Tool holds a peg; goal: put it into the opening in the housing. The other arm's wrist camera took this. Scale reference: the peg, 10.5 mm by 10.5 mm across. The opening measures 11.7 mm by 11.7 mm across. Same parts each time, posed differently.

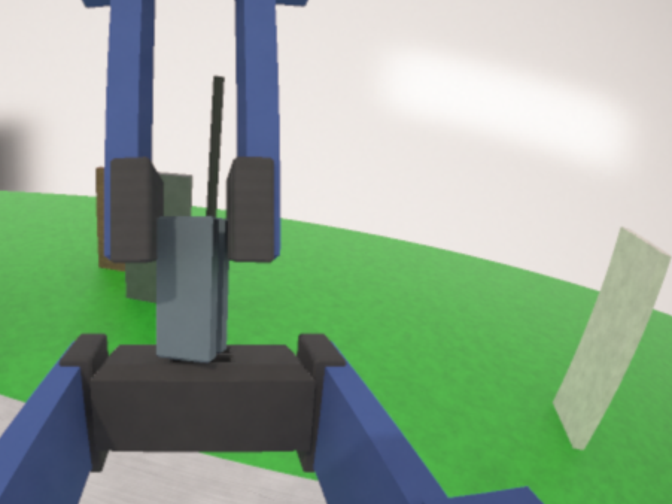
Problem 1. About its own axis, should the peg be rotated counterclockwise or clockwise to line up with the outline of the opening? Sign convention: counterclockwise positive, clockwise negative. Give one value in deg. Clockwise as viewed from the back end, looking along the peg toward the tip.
20
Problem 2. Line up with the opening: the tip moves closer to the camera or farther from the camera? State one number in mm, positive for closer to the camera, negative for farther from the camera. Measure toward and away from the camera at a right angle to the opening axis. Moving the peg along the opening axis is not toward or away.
-5.1
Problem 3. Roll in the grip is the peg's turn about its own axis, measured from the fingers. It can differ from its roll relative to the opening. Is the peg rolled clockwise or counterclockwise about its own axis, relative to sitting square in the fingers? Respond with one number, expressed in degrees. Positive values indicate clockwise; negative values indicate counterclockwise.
20
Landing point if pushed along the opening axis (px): (192,360)

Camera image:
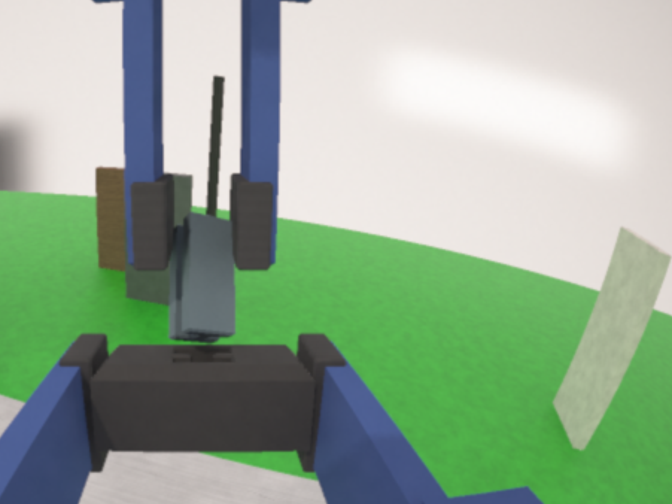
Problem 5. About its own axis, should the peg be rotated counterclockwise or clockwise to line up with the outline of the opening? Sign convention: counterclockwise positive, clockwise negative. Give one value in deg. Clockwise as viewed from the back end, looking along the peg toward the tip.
-26
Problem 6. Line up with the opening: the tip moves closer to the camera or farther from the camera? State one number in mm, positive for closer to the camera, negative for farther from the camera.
2.9
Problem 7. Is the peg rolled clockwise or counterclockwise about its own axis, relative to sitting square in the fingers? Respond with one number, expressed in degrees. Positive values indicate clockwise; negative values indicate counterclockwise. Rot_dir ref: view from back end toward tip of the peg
-26
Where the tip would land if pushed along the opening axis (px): (201,350)

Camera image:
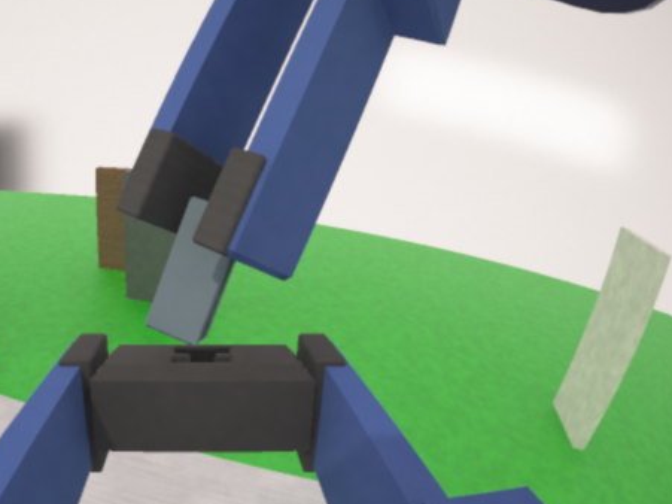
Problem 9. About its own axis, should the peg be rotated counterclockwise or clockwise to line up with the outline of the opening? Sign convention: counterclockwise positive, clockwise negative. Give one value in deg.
13
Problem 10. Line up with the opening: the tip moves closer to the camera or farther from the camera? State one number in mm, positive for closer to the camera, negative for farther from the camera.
-1.6
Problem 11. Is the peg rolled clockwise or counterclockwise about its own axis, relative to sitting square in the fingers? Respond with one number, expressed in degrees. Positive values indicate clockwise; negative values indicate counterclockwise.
-24
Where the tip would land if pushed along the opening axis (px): (176,356)

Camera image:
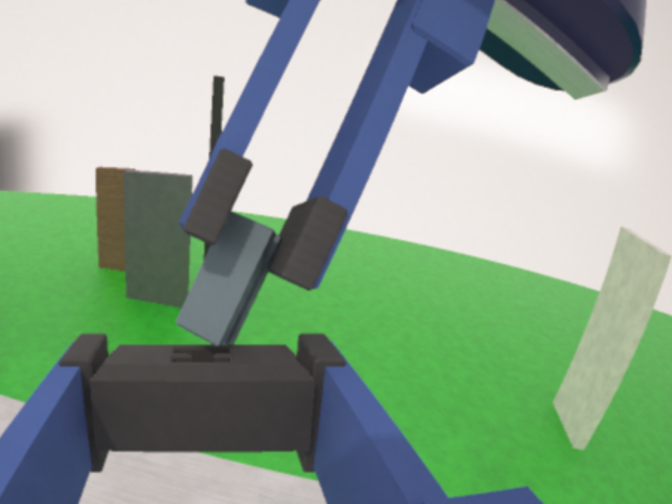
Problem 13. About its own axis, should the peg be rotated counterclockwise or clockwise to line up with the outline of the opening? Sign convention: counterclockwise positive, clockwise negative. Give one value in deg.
24
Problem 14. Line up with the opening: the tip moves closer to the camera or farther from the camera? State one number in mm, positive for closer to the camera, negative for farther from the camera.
5.2
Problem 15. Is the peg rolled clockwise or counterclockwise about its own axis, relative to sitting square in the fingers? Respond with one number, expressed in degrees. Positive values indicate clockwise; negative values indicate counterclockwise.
24
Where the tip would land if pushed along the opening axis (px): (204,348)

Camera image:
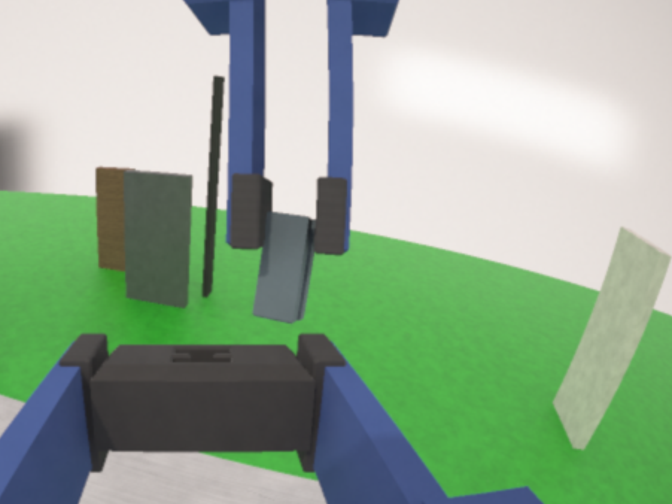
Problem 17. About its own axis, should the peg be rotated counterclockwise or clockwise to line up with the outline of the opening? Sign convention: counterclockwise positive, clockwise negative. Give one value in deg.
27
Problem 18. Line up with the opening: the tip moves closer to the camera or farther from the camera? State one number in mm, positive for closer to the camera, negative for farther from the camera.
24.5
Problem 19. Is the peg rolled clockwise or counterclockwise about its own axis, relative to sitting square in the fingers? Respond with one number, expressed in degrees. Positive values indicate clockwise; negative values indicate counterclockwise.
13
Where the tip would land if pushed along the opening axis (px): (278,331)

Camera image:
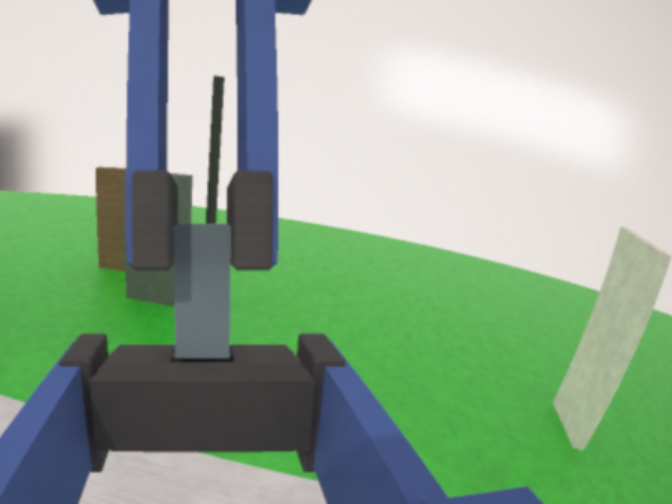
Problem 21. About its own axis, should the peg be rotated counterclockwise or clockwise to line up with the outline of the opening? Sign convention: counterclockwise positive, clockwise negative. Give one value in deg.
0
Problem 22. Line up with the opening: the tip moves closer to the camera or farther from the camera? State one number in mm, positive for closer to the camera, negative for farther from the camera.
0.0
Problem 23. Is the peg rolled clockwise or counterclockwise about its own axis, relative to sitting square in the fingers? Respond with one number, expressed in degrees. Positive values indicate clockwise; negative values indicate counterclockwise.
0
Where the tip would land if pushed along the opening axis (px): (202,354)

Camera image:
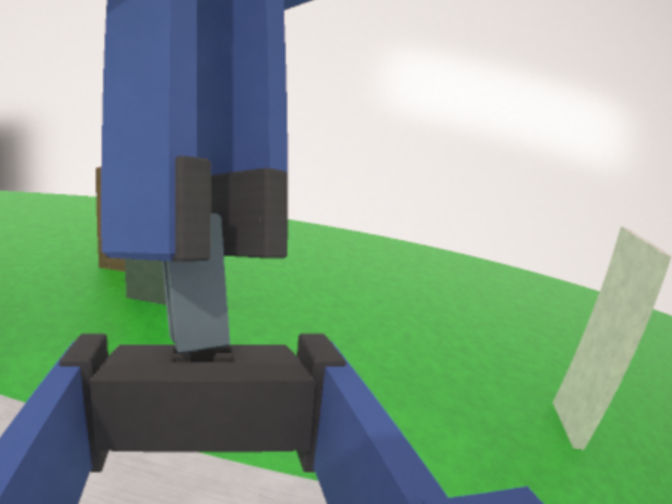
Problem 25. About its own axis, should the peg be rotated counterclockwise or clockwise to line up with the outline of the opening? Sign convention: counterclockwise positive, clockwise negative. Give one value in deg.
-13
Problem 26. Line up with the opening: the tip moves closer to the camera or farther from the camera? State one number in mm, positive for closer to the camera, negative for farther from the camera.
1.7
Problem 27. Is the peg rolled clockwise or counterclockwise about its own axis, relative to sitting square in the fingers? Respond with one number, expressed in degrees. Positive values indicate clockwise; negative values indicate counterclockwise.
26
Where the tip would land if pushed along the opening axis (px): (199,352)

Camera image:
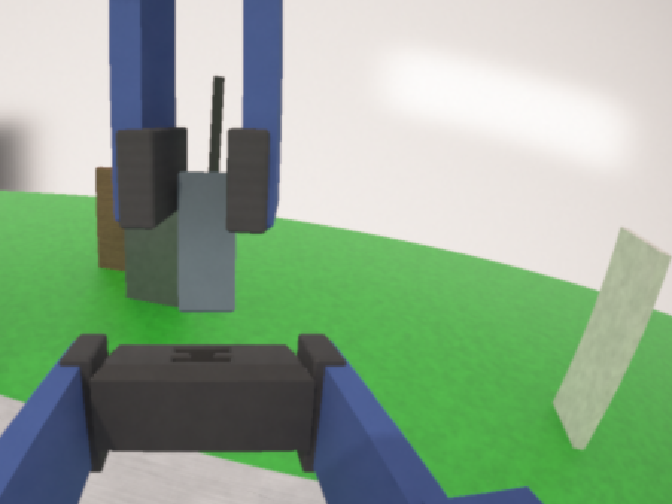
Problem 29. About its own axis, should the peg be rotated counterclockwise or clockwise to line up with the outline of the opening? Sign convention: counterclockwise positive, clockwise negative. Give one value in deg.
0
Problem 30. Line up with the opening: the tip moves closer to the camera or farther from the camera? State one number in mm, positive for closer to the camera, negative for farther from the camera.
-1.7
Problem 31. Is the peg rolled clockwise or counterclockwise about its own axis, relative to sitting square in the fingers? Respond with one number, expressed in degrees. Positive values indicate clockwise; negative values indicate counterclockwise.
-11
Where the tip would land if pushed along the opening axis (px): (206,356)
